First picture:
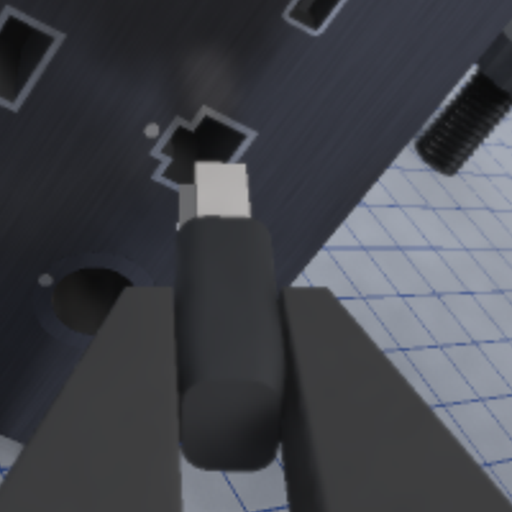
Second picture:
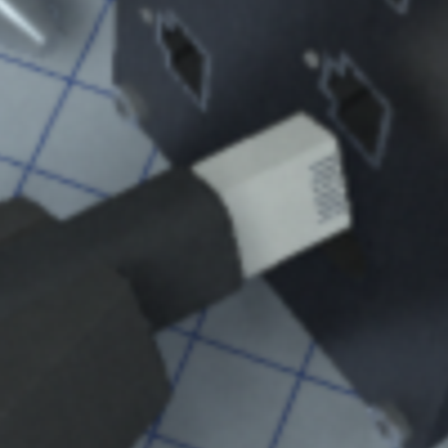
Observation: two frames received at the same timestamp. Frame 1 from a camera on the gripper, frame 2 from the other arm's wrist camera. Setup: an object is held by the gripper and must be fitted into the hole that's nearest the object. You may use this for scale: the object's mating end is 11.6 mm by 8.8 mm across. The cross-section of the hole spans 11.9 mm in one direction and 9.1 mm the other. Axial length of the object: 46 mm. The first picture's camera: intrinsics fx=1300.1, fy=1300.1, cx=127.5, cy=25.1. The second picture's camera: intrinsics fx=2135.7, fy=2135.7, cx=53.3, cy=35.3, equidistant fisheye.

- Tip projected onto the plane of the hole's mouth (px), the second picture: (375, 137)
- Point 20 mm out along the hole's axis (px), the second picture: (215, 205)
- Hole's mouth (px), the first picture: (203, 155)
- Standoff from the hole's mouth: 6.8 mm
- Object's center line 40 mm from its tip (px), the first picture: (228, 389)
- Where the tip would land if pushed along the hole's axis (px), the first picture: (216, 171)
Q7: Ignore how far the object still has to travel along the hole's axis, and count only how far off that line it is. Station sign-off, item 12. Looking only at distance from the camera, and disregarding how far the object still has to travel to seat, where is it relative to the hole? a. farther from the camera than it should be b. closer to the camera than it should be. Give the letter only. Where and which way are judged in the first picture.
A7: a
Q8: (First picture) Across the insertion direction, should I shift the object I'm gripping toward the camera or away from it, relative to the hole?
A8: I should shift it toward the camera.
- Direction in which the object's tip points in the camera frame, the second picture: [0.87, -0.39, 0.30]
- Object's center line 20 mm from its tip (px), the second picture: (172, 245)
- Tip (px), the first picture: (219, 199)
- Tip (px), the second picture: (327, 168)
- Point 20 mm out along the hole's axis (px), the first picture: (212, 245)
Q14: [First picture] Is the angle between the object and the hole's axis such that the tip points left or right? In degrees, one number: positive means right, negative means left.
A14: 2
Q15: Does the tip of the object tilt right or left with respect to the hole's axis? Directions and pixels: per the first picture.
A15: Right
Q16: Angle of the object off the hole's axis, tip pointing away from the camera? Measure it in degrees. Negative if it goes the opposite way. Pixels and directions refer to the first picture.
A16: 6
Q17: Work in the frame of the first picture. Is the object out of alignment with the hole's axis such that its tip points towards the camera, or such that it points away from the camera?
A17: Away
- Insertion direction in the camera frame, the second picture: [0.82, -0.49, 0.29]
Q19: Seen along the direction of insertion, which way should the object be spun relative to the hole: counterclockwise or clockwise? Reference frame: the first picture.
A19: It should be spun clockwise.
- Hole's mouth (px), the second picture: (360, 112)
